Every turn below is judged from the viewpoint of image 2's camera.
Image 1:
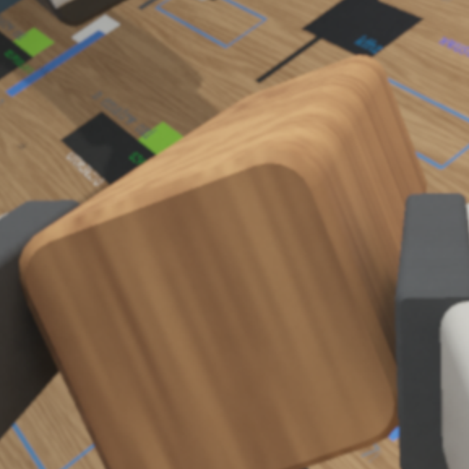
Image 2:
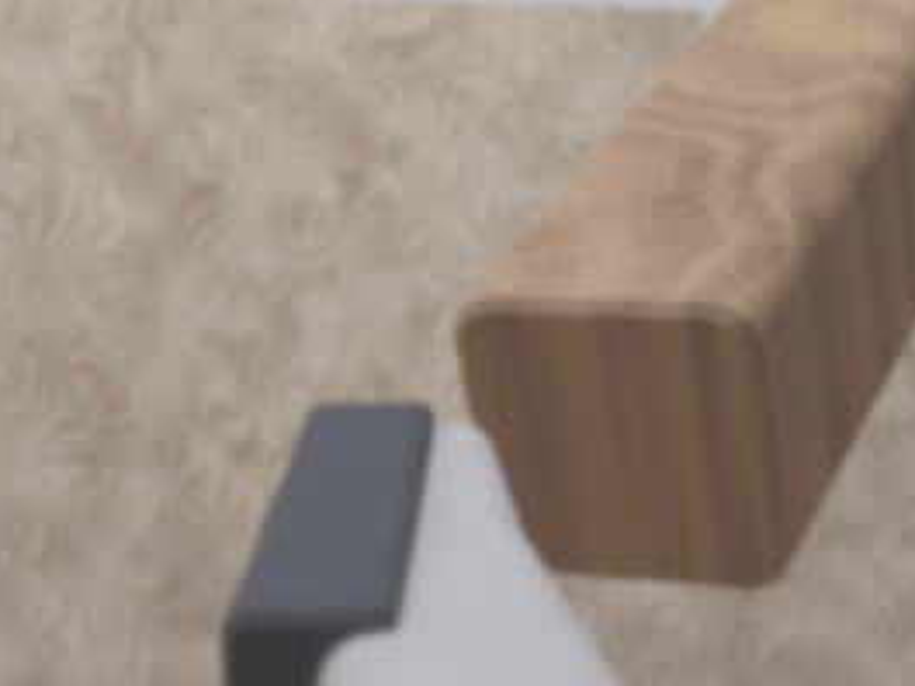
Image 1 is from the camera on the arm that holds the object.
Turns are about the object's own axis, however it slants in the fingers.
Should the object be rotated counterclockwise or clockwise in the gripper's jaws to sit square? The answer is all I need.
Counterclockwise
